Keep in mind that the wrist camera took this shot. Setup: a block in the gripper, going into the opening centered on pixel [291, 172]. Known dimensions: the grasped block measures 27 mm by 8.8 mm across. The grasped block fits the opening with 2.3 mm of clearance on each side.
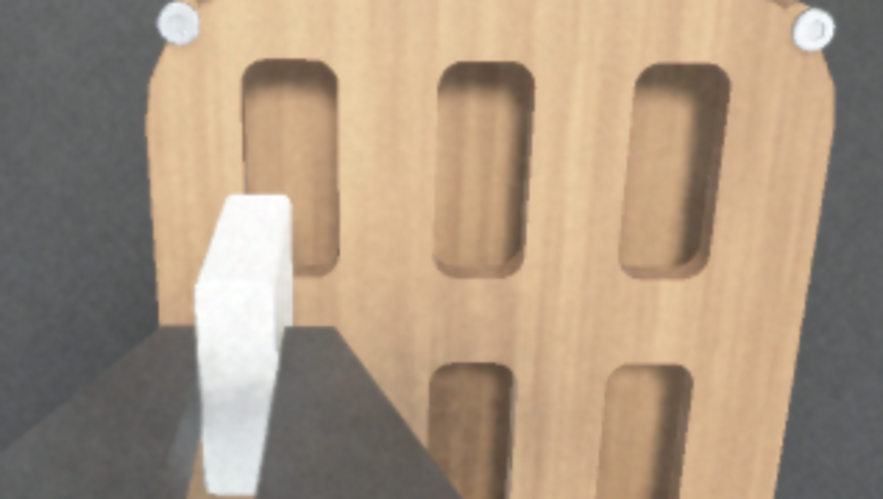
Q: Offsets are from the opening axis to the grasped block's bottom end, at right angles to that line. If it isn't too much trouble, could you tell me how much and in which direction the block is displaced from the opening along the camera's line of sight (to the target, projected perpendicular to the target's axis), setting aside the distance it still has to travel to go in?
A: 14.7 mm away from the camera

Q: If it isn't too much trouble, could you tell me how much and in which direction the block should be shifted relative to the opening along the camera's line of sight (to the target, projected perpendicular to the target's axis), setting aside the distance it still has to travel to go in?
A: 14.7 mm toward the camera

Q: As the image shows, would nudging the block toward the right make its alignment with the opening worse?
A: No

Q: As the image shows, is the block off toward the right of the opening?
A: No
